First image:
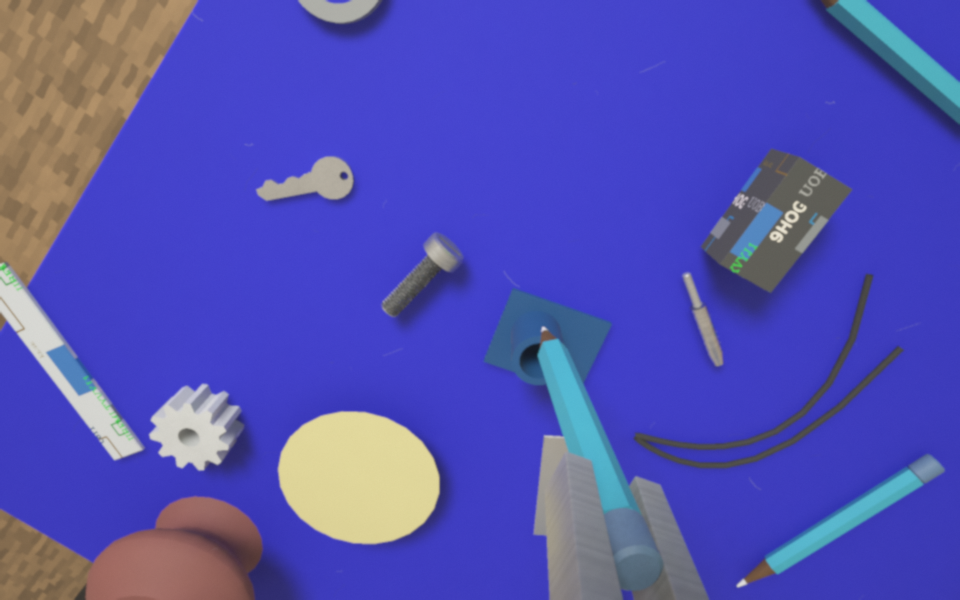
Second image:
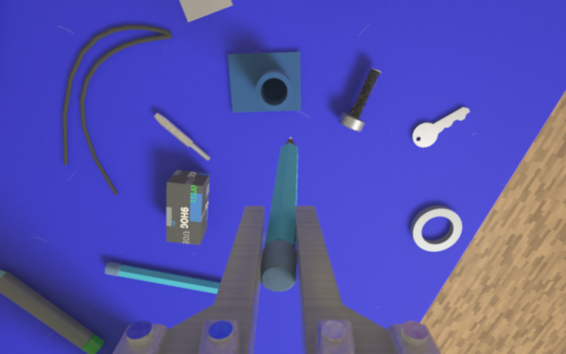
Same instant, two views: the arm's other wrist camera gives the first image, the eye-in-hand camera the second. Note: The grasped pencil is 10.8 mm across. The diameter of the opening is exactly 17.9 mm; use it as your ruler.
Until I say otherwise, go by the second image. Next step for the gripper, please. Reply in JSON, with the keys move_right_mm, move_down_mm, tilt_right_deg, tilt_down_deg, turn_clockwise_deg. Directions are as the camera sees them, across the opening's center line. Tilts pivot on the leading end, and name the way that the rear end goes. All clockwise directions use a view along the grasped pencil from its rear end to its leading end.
{"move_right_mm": -10.6, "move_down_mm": -25.0, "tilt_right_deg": 3, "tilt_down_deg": -4, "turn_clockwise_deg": 0}
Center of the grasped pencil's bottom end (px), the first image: (543, 328)
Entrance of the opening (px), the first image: (539, 361)
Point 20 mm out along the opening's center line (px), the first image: (541, 383)
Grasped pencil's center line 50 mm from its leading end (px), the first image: (565, 386)
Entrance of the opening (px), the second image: (274, 91)
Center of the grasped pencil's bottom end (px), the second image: (290, 137)
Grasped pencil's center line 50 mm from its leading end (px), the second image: (287, 170)
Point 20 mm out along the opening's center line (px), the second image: (273, 95)
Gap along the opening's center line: 24.1 mm
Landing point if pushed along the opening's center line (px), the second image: (289, 129)
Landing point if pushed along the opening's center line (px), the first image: (539, 305)
